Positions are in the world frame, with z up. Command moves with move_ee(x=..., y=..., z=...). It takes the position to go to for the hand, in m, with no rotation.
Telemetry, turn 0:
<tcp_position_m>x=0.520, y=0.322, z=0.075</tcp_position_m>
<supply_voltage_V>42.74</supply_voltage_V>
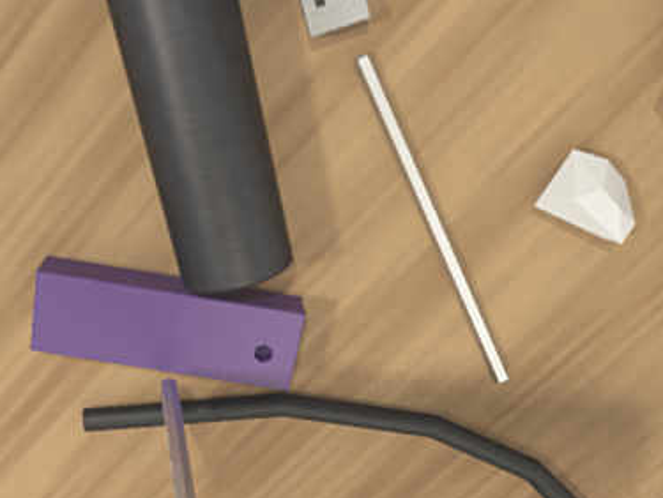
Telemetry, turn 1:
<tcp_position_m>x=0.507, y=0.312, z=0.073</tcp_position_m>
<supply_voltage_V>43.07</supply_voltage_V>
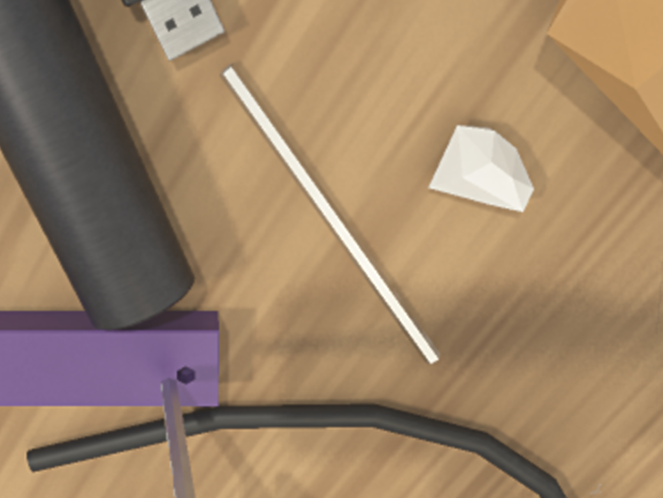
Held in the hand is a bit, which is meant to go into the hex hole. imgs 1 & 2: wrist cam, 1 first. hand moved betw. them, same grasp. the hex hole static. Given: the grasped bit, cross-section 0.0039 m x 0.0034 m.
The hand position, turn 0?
x=0.520, y=0.322, z=0.075

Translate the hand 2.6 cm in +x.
move_ee(x=0.533, y=0.312, z=0.073)

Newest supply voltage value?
43.07 V

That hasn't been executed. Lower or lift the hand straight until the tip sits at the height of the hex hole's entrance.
move_ee(x=0.507, y=0.312, z=0.068)
